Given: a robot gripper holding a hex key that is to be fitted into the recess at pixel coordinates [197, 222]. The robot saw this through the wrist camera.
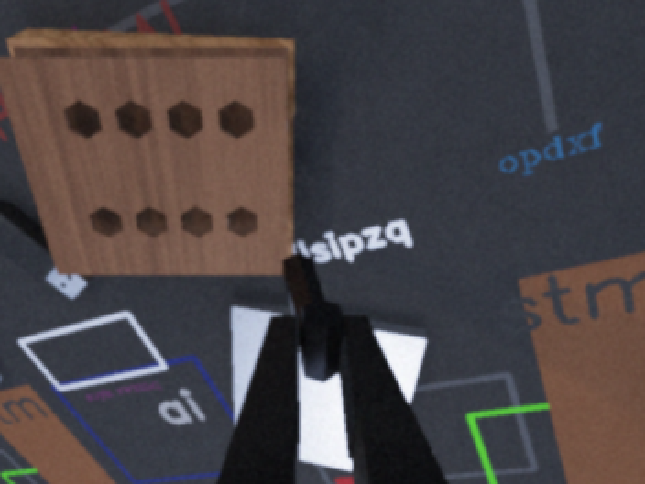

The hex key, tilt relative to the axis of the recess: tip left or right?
Left

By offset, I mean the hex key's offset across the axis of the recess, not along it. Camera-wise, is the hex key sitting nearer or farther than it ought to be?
farther

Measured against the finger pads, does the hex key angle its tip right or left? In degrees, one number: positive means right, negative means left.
-8

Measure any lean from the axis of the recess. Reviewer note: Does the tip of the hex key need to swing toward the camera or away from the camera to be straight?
The tip needs to swing 2° away from the camera.

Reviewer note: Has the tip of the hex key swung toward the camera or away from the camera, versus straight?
The tip has swung 2° toward the camera.

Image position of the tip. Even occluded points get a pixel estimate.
[296, 264]

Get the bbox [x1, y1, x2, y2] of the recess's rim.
[181, 207, 212, 236]

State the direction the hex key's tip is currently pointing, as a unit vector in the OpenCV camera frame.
[-0.15, -0.62, 0.77]

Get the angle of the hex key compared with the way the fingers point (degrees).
9

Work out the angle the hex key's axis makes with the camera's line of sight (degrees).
37

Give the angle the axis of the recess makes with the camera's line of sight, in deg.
30

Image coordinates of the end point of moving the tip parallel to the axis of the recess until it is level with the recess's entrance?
[296, 250]
